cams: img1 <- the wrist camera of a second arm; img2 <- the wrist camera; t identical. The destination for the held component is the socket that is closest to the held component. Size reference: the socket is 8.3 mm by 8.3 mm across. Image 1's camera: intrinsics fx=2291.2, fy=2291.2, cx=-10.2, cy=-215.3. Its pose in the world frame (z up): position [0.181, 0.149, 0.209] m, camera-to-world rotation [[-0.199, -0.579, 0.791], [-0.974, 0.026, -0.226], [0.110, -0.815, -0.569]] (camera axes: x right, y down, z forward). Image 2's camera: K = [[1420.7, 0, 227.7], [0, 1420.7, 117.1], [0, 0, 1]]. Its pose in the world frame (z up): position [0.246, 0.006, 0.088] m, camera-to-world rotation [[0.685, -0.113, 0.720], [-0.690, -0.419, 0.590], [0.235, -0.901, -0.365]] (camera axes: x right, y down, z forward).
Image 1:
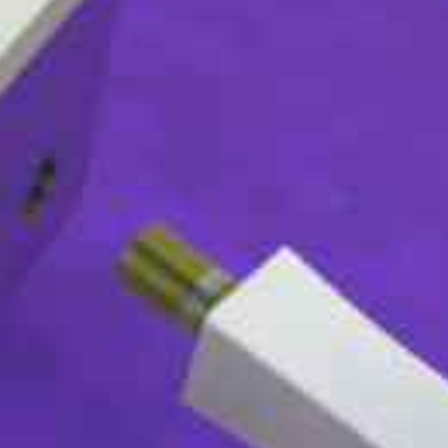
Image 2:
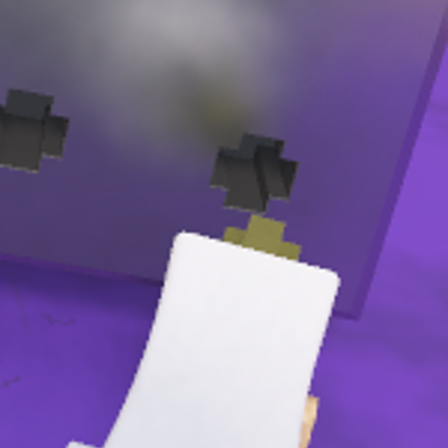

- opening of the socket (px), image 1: (39, 187)
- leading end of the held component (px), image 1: (137, 250)
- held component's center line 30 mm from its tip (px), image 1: (361, 421)
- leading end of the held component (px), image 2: (260, 249)
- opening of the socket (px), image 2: (254, 174)
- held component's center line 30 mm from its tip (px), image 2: (209, 433)
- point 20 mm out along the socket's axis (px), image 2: (275, 269)
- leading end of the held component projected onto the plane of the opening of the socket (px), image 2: (248, 192)
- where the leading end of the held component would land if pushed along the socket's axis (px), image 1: (37, 202)
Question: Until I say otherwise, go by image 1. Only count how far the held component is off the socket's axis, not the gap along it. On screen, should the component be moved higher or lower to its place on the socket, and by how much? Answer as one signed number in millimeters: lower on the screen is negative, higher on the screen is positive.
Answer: +2 mm
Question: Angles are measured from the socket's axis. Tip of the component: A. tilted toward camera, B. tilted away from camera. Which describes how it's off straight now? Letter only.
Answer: B
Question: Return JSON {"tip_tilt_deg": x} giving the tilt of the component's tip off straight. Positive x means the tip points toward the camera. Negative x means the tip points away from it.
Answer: {"tip_tilt_deg": -7}
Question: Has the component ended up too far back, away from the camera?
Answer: Yes
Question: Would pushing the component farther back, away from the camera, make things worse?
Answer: Yes
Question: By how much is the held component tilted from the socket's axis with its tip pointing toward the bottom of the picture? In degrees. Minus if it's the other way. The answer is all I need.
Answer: -11
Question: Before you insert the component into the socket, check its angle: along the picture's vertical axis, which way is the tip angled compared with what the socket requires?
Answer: Up
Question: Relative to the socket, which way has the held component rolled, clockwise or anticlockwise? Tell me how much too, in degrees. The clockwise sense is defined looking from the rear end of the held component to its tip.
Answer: anticlockwise, 1°
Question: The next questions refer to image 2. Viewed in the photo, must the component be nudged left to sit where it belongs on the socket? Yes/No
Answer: No
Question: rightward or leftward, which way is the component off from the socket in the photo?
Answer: leftward
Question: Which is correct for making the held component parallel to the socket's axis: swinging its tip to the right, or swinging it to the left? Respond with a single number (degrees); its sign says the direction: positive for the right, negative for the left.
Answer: -13
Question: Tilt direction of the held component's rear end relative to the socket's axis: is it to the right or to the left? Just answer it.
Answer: left
